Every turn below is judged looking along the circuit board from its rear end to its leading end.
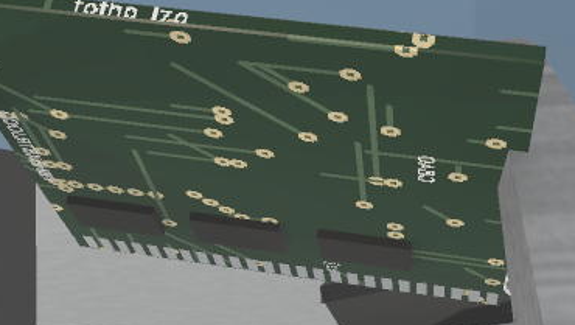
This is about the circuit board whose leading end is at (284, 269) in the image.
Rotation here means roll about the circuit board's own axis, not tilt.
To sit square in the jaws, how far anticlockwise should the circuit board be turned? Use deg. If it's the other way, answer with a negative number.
+14
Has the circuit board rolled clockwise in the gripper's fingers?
Yes
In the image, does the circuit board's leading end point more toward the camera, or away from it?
Away
